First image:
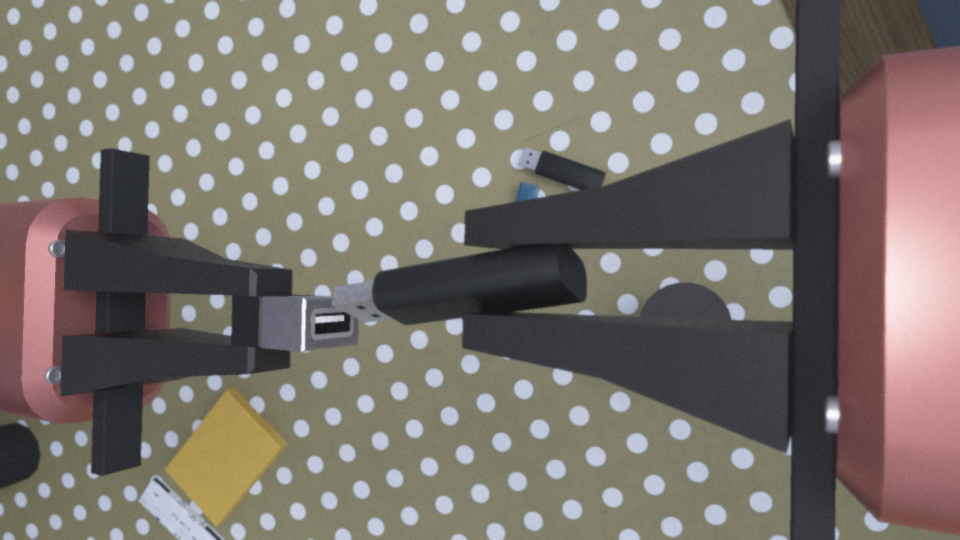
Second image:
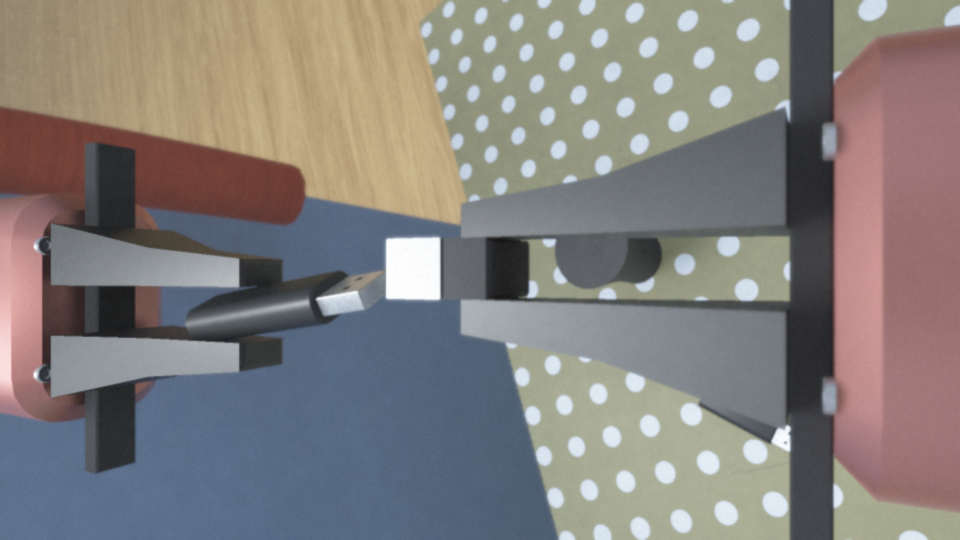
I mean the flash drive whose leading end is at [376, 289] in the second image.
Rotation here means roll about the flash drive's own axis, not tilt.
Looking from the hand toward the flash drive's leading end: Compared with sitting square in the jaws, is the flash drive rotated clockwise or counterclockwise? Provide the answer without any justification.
clockwise
